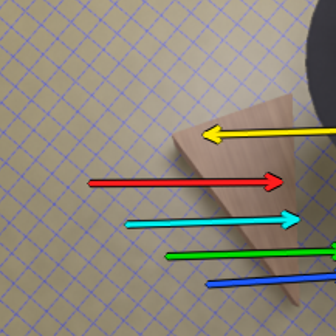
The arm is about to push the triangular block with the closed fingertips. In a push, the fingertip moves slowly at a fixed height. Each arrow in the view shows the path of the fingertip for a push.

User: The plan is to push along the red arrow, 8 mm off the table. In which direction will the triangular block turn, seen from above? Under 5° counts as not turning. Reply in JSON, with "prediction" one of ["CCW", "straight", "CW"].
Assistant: {"prediction": "CW"}
